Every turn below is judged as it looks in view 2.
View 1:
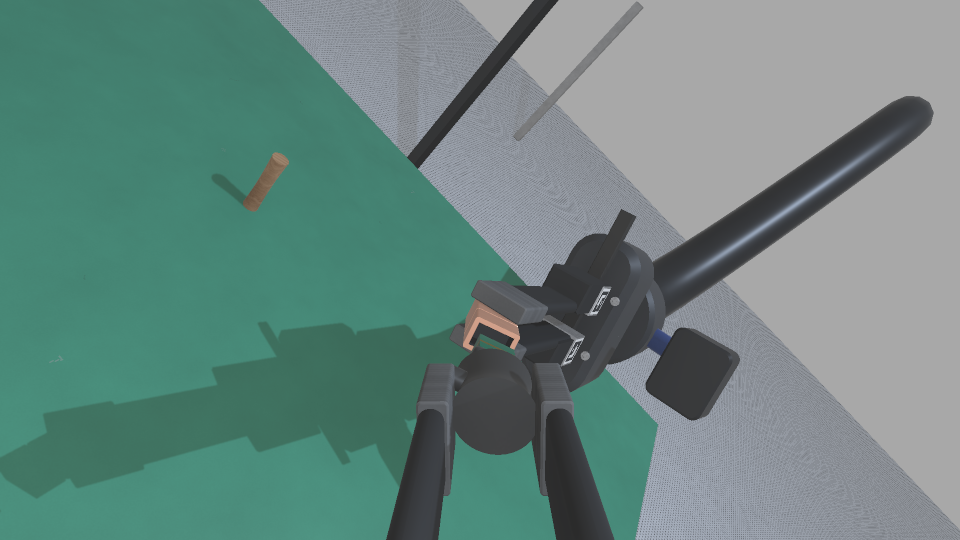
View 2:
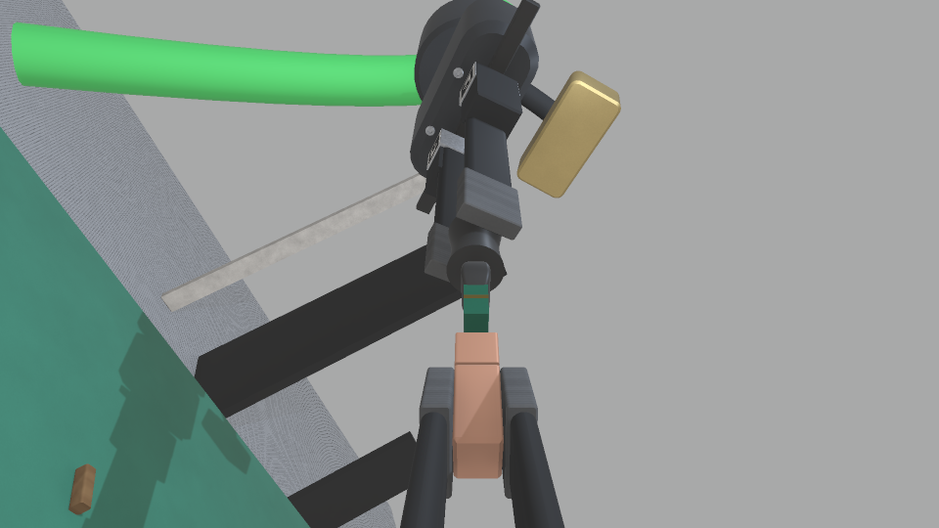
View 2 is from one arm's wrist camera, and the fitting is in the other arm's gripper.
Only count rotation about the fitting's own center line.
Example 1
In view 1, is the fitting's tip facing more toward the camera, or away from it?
Away
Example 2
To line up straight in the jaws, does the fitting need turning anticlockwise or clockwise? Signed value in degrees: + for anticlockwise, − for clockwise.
-27
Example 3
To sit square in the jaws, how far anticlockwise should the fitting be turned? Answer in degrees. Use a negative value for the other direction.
-27
